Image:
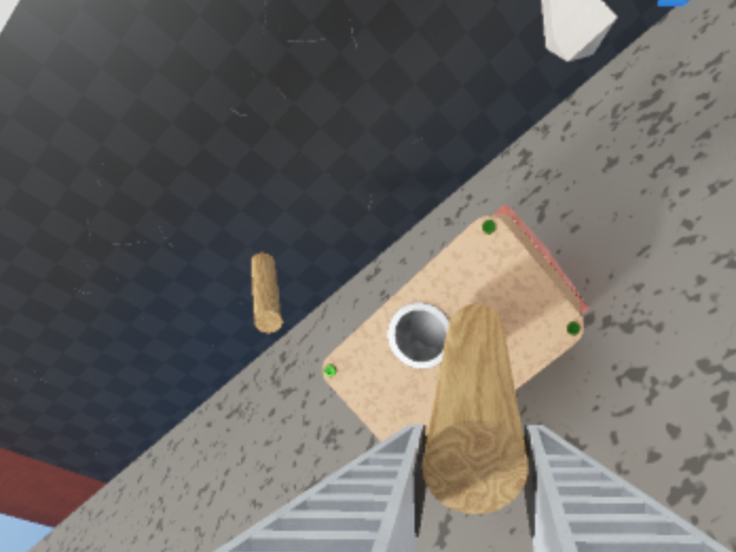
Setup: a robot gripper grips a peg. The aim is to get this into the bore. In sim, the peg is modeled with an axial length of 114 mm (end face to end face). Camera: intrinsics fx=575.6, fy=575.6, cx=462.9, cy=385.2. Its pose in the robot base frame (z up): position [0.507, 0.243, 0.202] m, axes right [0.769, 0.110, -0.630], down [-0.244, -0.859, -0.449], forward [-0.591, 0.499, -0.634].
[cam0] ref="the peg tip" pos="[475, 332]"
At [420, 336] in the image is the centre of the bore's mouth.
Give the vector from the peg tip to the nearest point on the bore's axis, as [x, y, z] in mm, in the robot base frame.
[-23.2, -2.9, 11.0]
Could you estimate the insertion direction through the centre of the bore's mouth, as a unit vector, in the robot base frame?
[-0.36, 0.74, -0.57]
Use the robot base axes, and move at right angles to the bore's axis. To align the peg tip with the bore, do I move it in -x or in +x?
-x
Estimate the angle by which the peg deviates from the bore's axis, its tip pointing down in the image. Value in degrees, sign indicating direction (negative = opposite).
-3
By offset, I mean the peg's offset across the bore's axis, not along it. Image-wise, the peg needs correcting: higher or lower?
Lower
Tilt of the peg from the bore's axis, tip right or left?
Left
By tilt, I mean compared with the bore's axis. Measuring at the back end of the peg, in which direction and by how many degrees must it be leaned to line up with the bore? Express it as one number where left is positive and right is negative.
+8°
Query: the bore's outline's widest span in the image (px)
54 px
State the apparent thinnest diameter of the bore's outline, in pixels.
51 px
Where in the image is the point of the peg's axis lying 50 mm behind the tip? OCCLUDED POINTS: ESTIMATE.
[475, 372]
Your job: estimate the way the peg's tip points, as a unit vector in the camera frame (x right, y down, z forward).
[0.02, -0.35, 0.94]
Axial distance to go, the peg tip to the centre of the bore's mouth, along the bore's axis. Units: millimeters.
Unclear at this size: roughly 0 to 13 mm. A closer look would help.
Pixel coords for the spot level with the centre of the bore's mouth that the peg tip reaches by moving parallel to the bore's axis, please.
[479, 327]
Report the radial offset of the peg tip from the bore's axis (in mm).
25.8 mm
